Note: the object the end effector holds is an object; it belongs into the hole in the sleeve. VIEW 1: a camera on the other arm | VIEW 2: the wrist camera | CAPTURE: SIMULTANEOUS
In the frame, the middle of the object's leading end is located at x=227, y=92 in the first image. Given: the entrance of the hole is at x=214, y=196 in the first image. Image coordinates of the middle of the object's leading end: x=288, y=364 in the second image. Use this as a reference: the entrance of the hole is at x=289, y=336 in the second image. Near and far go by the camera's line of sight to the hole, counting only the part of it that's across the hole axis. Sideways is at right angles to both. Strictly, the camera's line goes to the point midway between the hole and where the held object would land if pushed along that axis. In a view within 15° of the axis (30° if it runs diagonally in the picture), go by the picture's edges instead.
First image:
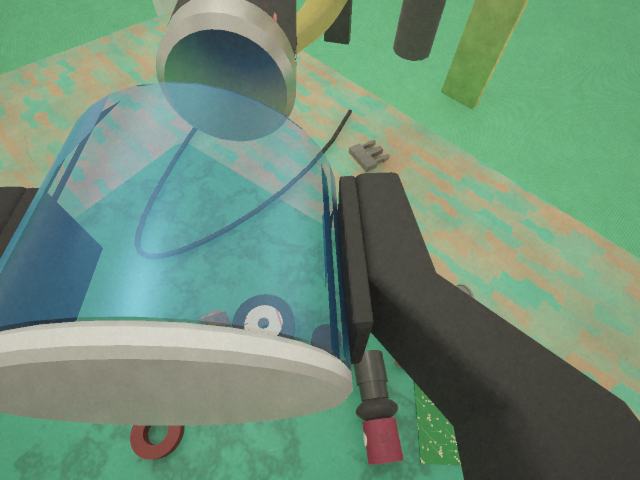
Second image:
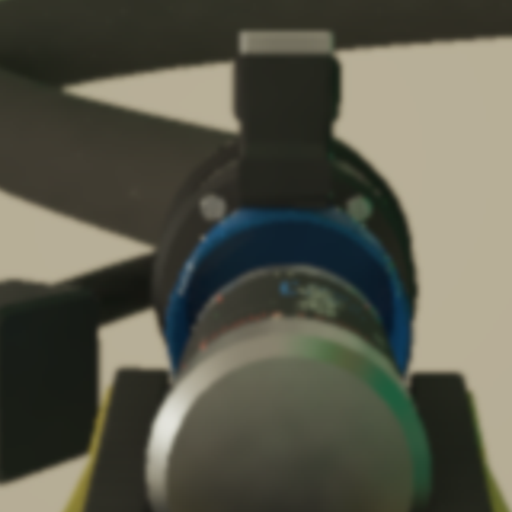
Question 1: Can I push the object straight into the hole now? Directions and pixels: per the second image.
Yes. It's lined up and straight, so guide it straight in.
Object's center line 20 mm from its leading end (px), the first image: x=236, y=45
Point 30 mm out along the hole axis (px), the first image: x=232, y=92
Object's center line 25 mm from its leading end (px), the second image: x=288, y=399
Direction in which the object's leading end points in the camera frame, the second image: [0.02, -0.05, 1.00]
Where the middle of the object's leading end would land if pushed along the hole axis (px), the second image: x=289, y=330
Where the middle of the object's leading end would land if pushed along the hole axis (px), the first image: x=208, y=196
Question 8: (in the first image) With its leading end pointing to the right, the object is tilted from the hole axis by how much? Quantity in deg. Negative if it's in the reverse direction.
0
